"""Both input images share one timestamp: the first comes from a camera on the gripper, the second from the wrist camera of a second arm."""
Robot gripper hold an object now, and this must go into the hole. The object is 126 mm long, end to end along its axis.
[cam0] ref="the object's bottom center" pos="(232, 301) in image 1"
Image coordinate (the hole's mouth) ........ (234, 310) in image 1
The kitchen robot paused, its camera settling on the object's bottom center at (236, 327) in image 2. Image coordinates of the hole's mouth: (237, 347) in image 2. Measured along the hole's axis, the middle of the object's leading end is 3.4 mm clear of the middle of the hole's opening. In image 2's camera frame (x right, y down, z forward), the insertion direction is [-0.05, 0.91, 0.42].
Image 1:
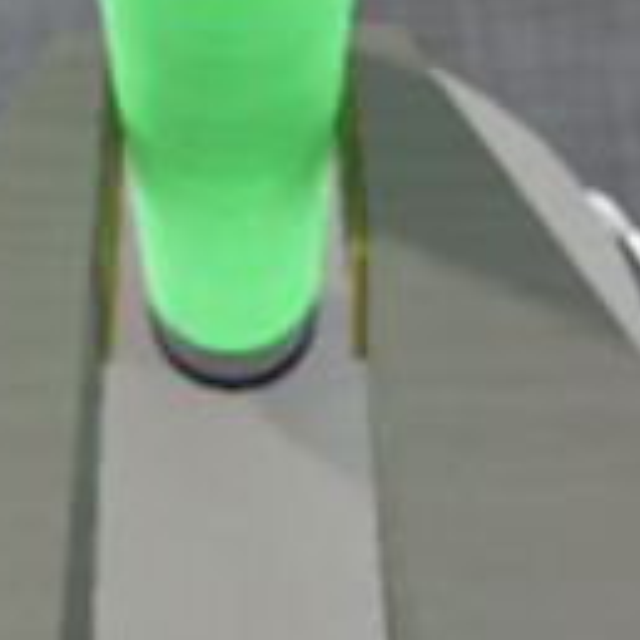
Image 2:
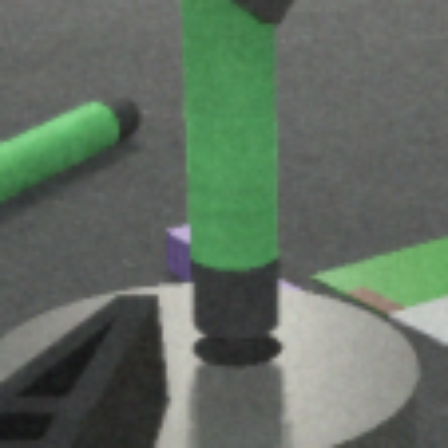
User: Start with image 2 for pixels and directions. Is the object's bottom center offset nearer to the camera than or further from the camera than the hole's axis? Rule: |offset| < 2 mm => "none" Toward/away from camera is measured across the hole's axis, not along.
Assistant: none
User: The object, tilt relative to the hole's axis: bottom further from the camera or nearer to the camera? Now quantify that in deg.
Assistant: 0°
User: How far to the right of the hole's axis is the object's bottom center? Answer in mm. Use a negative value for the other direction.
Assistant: -0.1
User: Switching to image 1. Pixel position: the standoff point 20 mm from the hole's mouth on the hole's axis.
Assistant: (233, 254)
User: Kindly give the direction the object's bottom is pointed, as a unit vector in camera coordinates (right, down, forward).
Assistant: [0.00, 0.33, 0.94]
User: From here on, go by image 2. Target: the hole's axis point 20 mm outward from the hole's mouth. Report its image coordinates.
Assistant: (234, 229)
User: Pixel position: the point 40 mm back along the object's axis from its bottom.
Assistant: (230, 80)
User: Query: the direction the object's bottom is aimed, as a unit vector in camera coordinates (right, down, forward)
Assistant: [-0.05, 0.91, 0.42]
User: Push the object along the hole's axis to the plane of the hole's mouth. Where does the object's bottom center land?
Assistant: (237, 347)
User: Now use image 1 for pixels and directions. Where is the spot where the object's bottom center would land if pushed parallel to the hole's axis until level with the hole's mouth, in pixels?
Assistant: (232, 310)
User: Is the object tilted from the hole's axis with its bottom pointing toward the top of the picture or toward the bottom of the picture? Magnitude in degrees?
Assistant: 0°
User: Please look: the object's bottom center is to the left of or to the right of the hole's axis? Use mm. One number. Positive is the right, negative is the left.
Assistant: -0.1
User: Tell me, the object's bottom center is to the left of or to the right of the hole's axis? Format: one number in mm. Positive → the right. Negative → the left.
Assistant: -0.1
